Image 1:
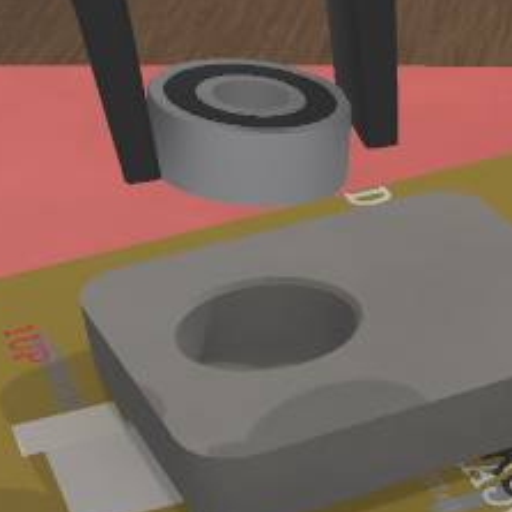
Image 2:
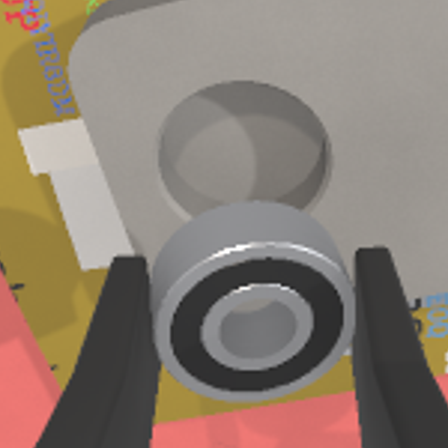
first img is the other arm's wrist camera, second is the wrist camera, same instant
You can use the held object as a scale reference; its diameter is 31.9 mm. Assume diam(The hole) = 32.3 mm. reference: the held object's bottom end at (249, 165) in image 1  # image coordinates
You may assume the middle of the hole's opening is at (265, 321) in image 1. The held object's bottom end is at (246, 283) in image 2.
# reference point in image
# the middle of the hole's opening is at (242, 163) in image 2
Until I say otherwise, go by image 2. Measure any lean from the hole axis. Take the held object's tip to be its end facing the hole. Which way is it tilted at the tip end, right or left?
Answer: left
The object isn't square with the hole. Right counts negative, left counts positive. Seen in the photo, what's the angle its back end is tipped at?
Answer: -9°
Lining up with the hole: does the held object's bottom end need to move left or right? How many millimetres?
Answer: 1.2 mm left
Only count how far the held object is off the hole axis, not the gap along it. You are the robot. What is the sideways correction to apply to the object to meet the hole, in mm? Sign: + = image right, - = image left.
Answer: -1.2 mm
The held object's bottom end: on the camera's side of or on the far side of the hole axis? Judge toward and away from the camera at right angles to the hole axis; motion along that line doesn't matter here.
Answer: far side
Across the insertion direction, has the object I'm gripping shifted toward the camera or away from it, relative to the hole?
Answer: It has shifted away from the camera.
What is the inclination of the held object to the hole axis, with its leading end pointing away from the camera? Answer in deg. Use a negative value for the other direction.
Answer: -1
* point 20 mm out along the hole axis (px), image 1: (248, 215)
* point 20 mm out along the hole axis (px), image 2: (240, 219)
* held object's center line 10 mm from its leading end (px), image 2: (256, 322)
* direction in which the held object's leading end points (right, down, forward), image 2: [-0.14, -0.62, 0.77]
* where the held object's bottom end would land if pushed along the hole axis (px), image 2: (248, 188)
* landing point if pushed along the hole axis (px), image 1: (276, 334)
